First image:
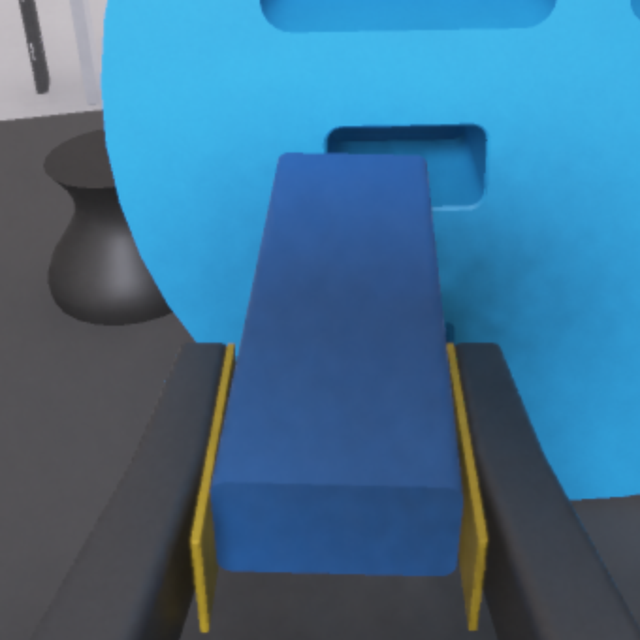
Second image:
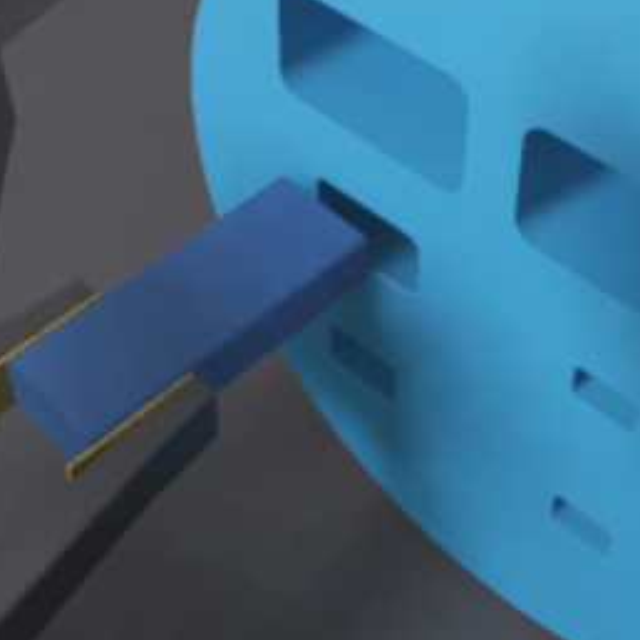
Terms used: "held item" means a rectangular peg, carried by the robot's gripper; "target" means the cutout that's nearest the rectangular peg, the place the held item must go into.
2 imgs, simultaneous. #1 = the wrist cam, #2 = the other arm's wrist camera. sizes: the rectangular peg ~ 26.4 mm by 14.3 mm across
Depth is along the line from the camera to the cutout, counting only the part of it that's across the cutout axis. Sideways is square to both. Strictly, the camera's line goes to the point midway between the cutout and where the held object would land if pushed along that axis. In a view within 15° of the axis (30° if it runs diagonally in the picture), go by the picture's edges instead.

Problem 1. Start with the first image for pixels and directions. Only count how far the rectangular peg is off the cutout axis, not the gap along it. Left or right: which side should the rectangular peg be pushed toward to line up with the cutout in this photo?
right
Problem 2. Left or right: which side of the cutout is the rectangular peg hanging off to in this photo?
left
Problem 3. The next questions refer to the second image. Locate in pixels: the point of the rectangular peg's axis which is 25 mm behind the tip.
(234, 290)
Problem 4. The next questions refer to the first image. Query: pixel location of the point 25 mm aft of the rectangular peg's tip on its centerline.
(348, 272)
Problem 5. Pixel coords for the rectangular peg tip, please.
(352, 188)
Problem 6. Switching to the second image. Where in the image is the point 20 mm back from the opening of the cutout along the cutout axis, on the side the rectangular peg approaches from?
(296, 287)
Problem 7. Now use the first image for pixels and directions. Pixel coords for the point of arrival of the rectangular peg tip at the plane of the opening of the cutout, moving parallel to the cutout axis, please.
(351, 182)
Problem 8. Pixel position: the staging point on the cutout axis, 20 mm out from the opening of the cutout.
(414, 227)
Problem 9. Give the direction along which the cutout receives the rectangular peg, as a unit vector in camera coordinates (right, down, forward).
[-0.01, -0.45, 0.89]
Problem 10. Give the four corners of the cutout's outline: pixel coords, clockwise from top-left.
(325, 129), (488, 126), (483, 207), (328, 210)
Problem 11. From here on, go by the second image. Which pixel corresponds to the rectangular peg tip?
(323, 227)
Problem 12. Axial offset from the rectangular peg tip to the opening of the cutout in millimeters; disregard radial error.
2.3 mm
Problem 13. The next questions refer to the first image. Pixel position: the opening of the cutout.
(406, 169)
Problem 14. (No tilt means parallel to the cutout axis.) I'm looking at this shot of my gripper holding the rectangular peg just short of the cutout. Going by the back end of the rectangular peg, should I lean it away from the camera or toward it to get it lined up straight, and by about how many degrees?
Toward the camera, 2°
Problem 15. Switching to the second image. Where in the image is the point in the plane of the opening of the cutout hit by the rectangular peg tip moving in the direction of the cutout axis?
(330, 222)
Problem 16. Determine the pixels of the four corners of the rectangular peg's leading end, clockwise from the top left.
(280, 172), (367, 238), (366, 283), (281, 218)
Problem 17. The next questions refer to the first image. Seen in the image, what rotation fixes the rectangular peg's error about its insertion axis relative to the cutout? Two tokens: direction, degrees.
anticlockwise 2
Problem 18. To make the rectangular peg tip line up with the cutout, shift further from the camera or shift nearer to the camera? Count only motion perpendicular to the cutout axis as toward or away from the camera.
nearer
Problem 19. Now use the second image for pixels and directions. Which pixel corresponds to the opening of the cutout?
(364, 236)
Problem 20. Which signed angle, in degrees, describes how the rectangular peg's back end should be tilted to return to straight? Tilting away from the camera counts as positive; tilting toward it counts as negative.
-3°
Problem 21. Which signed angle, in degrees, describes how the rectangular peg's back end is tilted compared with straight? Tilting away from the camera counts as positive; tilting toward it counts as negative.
+3°
